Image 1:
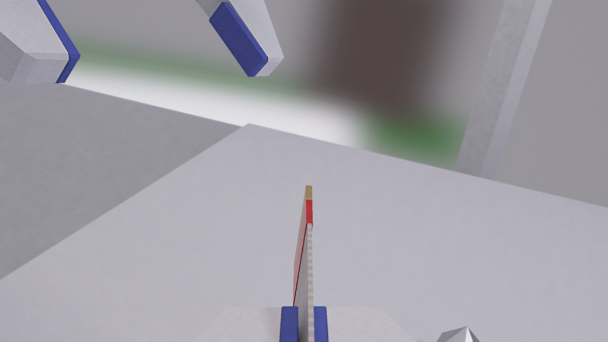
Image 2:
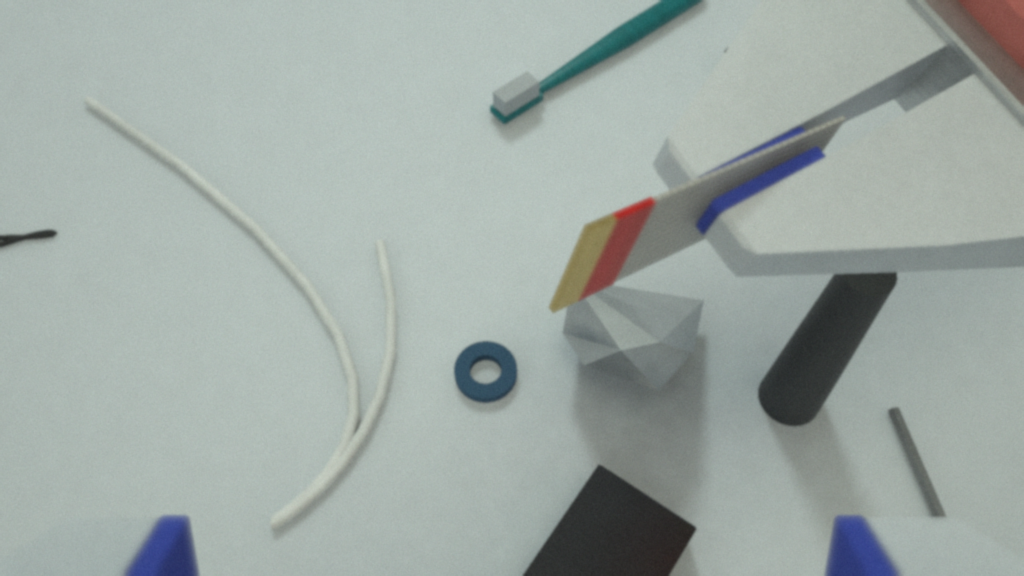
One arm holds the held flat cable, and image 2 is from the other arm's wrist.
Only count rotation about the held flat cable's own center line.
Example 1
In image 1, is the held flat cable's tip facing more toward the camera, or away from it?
away

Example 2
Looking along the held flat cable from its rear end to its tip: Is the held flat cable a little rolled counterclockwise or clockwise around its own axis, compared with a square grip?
clockwise

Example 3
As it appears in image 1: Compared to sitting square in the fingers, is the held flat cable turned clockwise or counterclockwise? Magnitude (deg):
7° clockwise
